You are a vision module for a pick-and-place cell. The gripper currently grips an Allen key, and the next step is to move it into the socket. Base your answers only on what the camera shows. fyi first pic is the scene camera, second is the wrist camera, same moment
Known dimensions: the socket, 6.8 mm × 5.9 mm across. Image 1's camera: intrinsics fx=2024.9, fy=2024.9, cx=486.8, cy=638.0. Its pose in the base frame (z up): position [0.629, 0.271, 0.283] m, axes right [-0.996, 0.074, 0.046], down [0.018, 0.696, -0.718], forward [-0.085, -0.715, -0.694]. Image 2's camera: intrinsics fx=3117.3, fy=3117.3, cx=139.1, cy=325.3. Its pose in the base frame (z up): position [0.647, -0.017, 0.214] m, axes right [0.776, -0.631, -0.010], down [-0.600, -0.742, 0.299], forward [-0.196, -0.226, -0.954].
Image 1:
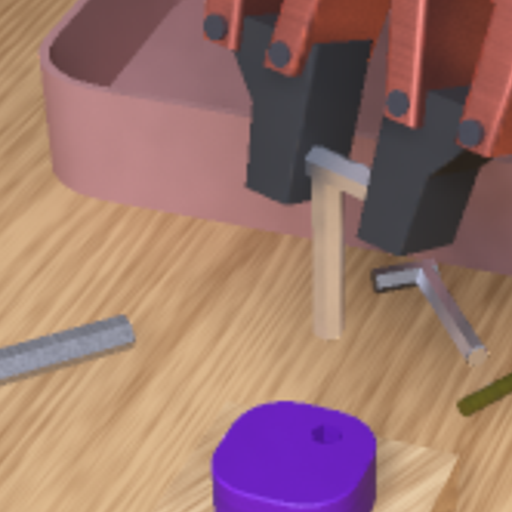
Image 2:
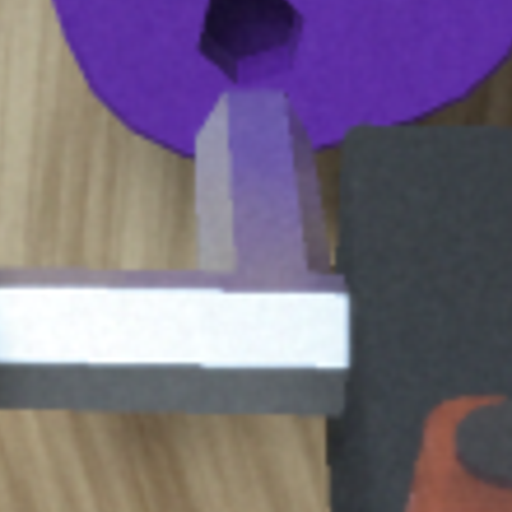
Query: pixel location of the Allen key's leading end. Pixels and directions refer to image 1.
(328, 332)
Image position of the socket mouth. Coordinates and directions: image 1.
(326, 434)
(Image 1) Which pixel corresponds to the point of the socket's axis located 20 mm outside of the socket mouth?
(326, 353)
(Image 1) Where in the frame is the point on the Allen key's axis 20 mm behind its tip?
(328, 244)
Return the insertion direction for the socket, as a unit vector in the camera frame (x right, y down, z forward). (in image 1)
[-0.05, 0.72, 0.69]
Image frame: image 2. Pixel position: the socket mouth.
(251, 33)
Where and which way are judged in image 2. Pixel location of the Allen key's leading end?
(253, 137)
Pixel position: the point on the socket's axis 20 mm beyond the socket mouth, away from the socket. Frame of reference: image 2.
(259, 109)
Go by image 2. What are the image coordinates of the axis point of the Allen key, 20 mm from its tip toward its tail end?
(261, 237)
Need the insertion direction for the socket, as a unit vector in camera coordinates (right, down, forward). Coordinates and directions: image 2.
[0.01, -0.30, 0.95]
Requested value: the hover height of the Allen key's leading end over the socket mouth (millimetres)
24.8
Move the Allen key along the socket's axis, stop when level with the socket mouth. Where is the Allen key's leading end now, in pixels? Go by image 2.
(243, 38)
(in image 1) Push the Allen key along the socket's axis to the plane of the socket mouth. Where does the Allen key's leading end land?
(329, 434)
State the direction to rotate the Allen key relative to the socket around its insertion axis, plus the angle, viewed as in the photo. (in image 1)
counterclockwise, 18.4°
